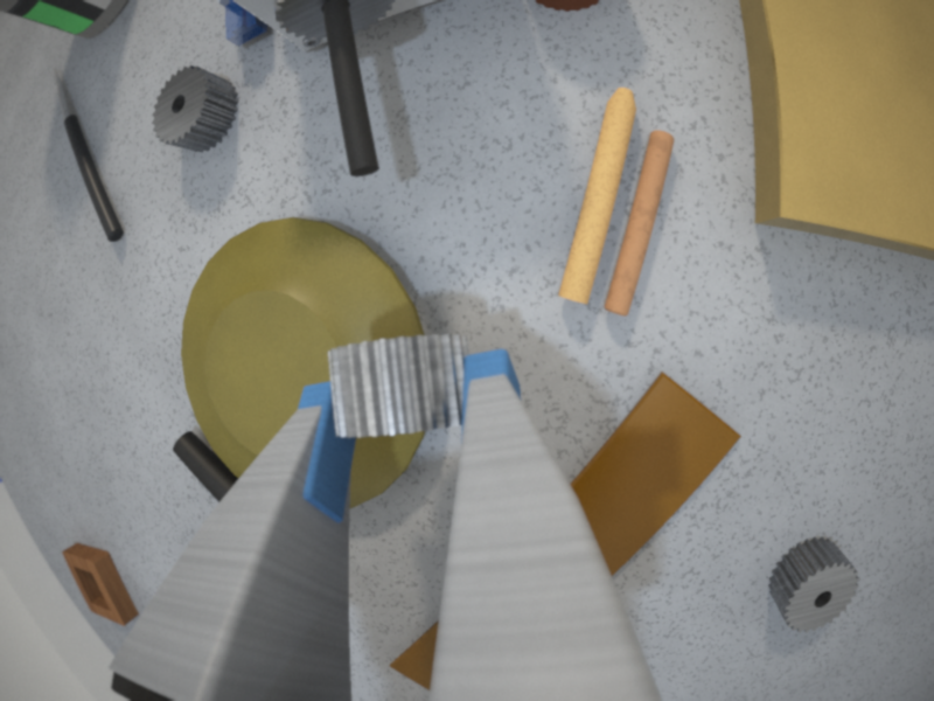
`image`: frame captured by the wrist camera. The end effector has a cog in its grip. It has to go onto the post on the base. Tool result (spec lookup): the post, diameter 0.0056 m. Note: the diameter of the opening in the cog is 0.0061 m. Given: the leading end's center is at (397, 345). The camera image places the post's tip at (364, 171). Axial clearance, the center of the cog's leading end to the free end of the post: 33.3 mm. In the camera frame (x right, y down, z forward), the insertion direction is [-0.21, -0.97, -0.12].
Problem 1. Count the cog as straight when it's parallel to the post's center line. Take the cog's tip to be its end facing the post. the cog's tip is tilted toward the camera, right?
no

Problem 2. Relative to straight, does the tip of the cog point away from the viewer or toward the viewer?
away

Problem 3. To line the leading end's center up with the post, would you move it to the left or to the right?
Right

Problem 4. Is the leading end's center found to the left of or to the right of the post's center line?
Left

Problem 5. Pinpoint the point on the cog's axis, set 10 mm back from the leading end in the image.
(403, 399)

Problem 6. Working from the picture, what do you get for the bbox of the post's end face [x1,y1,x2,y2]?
[350, 165, 379, 176]

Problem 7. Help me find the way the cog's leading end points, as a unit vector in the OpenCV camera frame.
[-0.11, -0.99, 0.07]

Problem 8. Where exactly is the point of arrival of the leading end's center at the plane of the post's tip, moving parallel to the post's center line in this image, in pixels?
(360, 172)

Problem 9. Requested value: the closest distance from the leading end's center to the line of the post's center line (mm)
0.8
